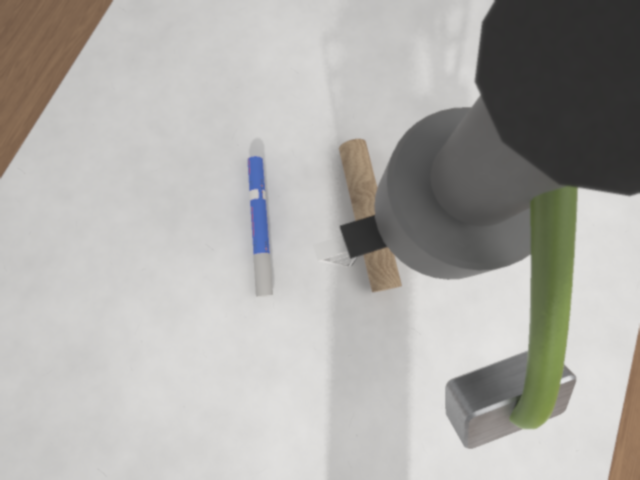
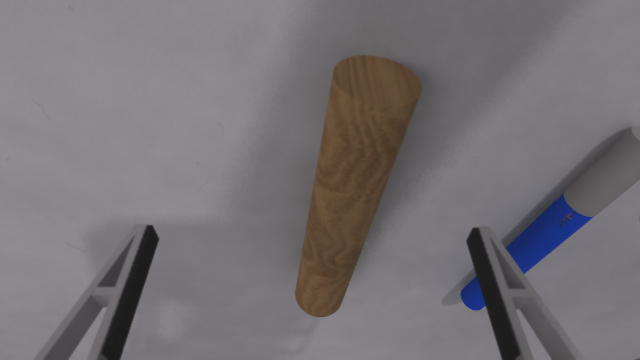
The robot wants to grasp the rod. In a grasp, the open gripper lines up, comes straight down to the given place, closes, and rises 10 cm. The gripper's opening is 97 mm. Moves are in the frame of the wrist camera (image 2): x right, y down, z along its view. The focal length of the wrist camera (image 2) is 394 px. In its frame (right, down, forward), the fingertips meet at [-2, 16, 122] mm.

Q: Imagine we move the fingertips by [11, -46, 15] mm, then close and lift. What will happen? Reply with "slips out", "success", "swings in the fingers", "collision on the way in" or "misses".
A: success
